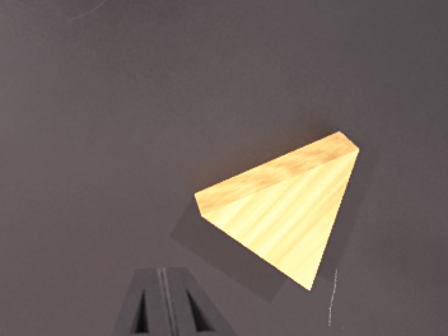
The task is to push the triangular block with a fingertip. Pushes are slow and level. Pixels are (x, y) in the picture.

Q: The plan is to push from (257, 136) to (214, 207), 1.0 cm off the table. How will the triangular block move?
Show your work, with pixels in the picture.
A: In the picture, it goes mostly down.
The center of mass is at (282, 209).
The push's line passes left of the center of mass.
Pushing down, left of the center of mass, turns it counterclockwise.
Answer: It slides, and turns counterclockwise by about 25° (seen from above).
